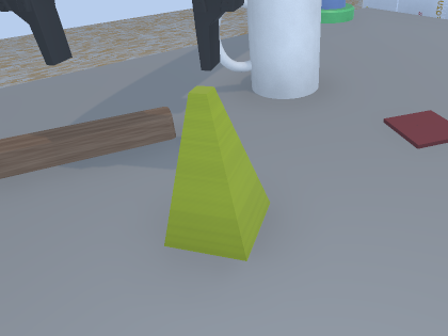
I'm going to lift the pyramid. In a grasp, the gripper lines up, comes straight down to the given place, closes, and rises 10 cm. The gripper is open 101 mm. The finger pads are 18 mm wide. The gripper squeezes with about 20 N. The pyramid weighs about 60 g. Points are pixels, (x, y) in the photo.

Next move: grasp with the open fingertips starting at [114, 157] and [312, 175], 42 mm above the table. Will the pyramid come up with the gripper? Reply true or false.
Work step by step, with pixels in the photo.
Way in: clear.
The fingers overlap it by 37 mm from their tips.
Width at the pads: 25 mm
Once gripped, the pads press on it about 15° from head-on.
Weight: about 60 g
Center of mass: [215, 188], 5 mm horizontally from the middle of where it's gripped
The pads can hold that.
Answer: true
